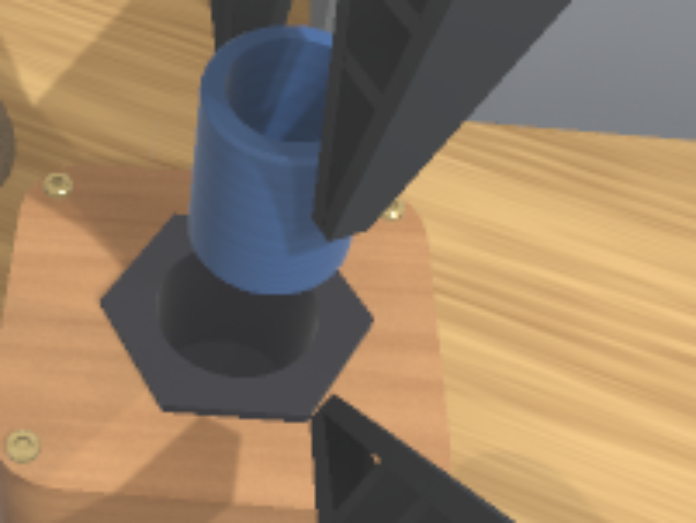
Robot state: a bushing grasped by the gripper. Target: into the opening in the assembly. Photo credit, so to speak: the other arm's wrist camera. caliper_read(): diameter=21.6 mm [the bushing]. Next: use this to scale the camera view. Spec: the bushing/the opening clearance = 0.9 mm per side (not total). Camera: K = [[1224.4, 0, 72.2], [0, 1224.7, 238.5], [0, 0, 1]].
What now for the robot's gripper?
Tilt the bushing's tail end 4° away from the camera, pivoting on its lower end. Shift the bushing 0.0025 m left and 0.0016 m towards the camera. Then slide it straight in.
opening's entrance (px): (236,308)
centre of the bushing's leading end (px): (269,226)
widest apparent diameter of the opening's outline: 164 px
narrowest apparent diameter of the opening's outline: 131 px
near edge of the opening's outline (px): (224,376)
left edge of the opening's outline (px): (156,294)
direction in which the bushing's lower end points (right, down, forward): [0.02, 0.57, 0.82]
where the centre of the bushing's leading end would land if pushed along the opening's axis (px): (255,302)
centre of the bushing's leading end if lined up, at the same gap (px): (249,232)
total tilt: 4°
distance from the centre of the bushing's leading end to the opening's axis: 0.0029 m
